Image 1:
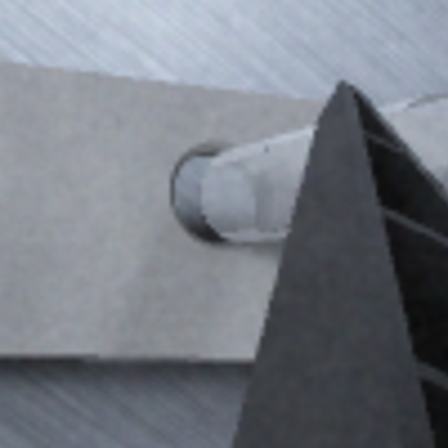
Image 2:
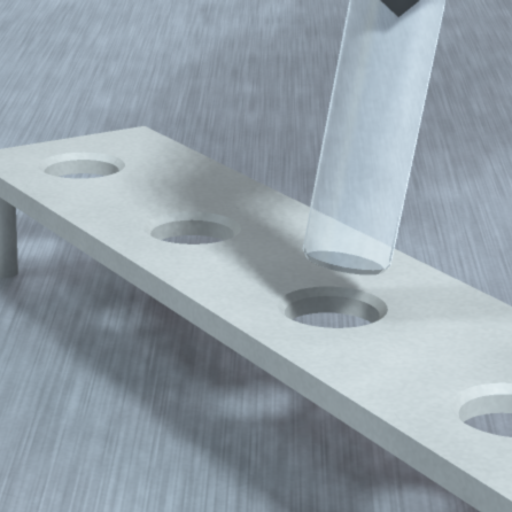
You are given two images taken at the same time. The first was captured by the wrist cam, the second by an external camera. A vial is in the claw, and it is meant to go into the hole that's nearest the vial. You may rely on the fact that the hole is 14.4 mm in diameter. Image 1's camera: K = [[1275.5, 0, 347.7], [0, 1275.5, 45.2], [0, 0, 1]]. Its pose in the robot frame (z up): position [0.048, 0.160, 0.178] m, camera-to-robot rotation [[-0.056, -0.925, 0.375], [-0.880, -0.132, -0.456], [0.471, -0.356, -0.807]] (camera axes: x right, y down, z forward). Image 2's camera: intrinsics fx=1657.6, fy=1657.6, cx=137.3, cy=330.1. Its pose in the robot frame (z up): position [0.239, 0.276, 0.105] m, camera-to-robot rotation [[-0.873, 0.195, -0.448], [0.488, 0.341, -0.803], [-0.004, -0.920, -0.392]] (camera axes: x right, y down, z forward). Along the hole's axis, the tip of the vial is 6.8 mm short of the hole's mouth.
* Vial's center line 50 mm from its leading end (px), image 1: (425, 158)
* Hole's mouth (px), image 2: (332, 306)
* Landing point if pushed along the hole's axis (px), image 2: (343, 304)
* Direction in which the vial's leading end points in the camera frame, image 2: [-0.15, 0.94, 0.30]
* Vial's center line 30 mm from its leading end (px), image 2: (384, 65)
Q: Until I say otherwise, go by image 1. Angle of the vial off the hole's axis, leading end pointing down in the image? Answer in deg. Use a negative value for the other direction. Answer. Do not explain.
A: -10
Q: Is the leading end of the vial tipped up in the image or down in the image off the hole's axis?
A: Up
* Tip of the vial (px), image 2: (345, 262)
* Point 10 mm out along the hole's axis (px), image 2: (335, 244)
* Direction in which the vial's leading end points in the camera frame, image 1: [-0.48, 0.18, 0.86]
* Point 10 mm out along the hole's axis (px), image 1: (250, 176)
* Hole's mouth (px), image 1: (222, 195)
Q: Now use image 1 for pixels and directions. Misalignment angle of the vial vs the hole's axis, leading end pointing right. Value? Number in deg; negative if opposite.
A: -1
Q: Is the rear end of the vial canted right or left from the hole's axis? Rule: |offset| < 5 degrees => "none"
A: none
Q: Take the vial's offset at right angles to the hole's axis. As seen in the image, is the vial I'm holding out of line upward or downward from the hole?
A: downward
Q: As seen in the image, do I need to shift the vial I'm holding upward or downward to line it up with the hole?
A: upward
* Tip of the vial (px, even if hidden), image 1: (240, 195)
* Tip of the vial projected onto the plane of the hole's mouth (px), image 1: (221, 207)
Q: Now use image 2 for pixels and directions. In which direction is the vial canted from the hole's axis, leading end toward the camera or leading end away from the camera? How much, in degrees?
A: Toward, 7 degrees
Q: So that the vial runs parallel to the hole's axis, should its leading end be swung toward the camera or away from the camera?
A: Away
